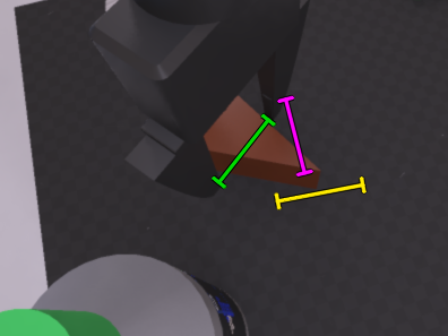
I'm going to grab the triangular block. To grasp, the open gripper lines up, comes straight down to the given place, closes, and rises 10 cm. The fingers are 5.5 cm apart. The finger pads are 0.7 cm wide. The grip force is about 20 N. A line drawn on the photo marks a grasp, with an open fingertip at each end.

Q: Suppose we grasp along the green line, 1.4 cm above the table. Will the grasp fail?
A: No.
